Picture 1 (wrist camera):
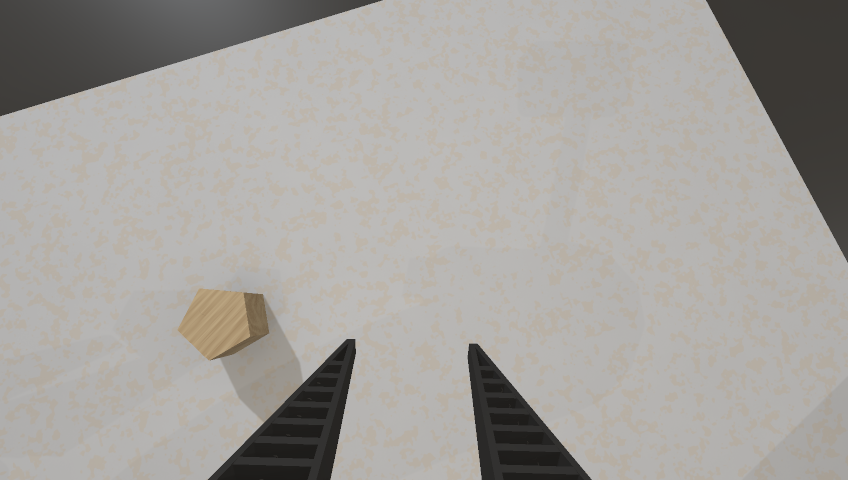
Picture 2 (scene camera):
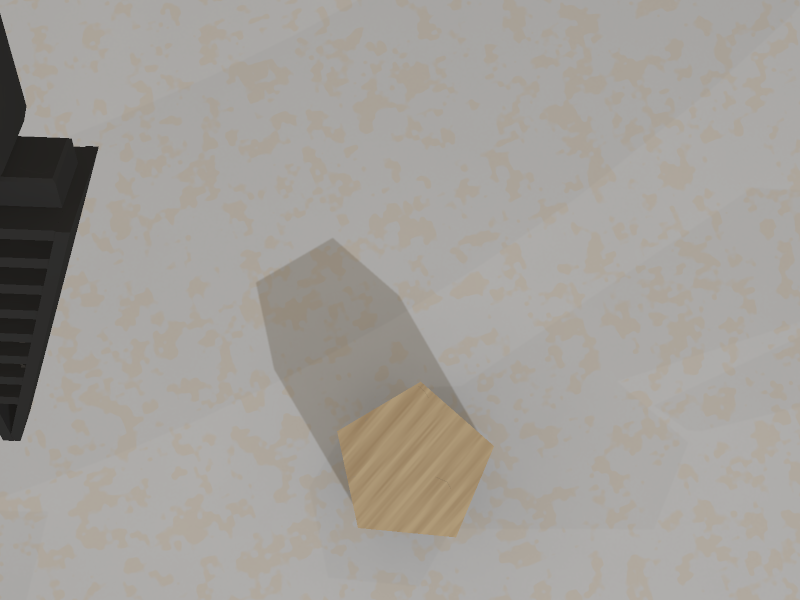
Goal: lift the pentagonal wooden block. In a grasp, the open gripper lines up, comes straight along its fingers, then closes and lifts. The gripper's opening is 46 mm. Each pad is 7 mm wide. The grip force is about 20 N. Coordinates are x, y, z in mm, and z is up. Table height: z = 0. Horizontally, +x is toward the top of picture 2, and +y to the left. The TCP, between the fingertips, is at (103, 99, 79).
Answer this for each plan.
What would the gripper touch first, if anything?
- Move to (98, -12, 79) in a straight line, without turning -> Nothing
